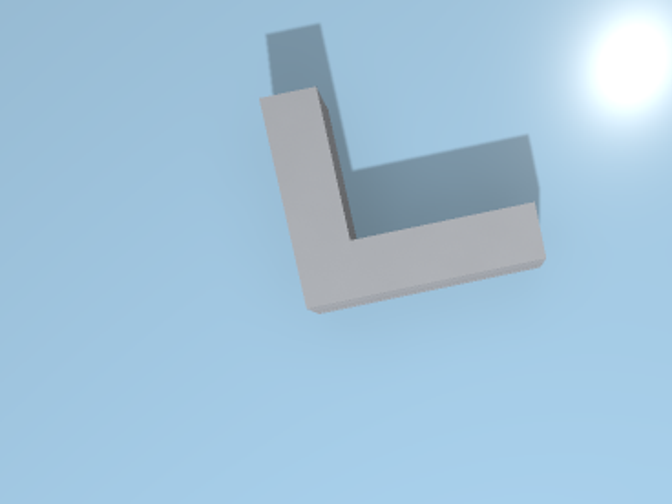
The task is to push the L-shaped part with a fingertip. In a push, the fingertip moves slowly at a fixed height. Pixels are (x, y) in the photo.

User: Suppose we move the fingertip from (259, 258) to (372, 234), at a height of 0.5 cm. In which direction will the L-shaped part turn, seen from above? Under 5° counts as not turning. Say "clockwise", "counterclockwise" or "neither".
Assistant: neither
